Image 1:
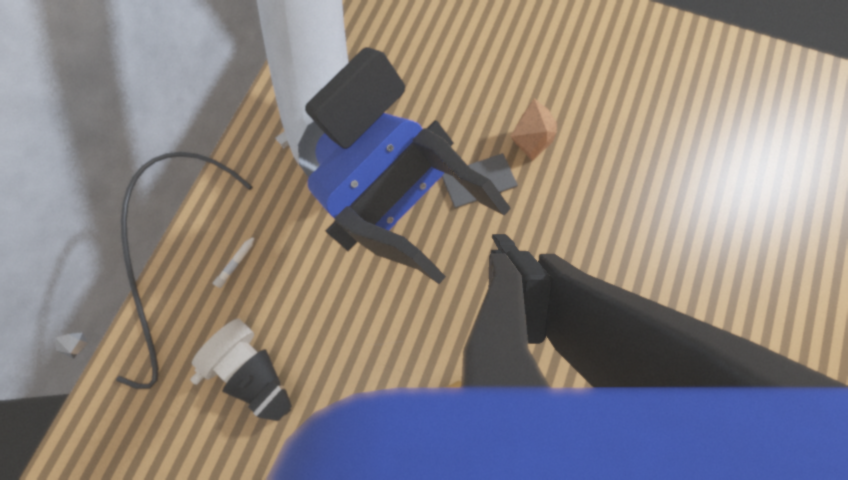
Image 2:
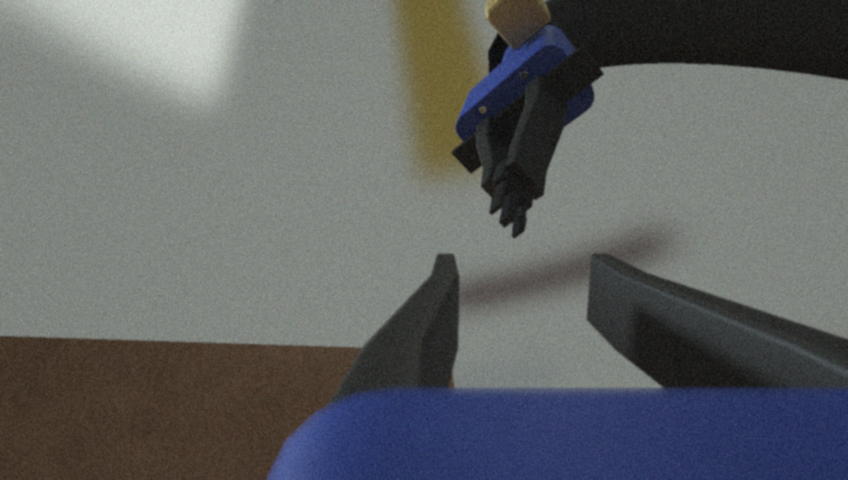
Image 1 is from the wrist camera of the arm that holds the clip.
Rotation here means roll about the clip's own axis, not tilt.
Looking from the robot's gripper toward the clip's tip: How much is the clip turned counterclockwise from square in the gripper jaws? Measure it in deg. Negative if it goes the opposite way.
-3

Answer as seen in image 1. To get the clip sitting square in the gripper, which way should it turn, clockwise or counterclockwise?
counterclockwise
